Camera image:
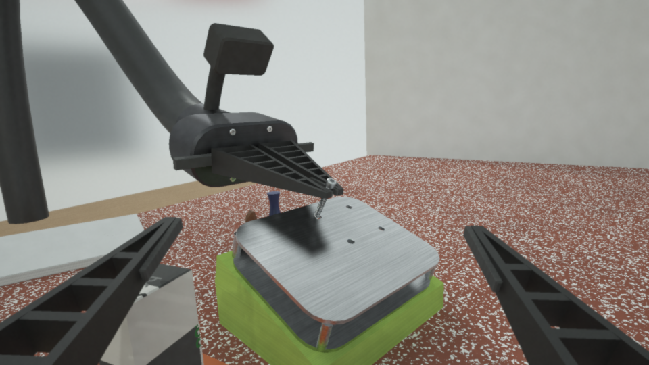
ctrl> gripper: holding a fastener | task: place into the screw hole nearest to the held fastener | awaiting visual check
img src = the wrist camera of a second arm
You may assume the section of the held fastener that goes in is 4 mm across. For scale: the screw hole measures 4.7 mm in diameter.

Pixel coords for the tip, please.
x=316, y=215

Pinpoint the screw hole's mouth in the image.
x=318, y=216

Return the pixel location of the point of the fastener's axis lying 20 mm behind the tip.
x=326, y=193

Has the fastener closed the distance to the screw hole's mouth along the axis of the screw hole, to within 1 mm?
yes

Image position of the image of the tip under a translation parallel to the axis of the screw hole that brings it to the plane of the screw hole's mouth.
x=316, y=216

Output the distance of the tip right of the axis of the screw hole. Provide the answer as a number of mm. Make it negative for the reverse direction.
-1.1

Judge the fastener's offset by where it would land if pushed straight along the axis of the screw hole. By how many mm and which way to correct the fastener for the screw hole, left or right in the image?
1.1 mm right

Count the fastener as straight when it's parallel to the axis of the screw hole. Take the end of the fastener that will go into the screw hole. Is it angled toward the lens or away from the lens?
Away from the lens

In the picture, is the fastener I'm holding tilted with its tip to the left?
Yes

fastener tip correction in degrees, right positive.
9.4
